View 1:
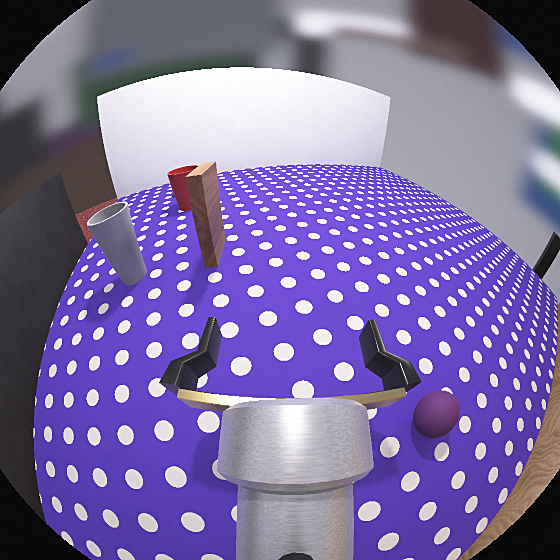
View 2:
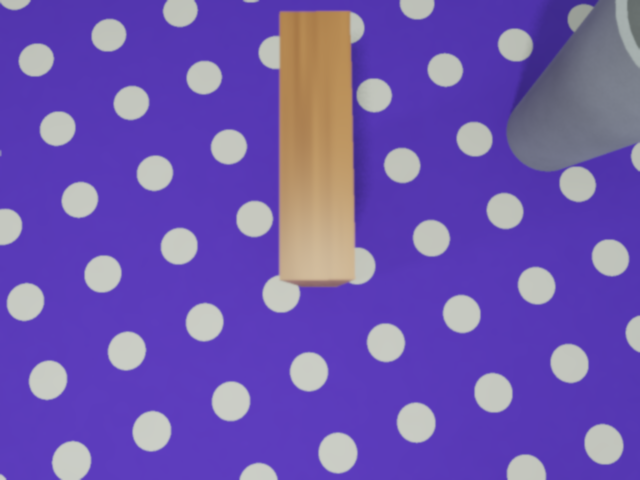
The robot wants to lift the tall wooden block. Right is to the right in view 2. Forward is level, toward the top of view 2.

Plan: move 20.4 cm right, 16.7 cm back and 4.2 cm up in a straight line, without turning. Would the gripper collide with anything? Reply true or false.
true
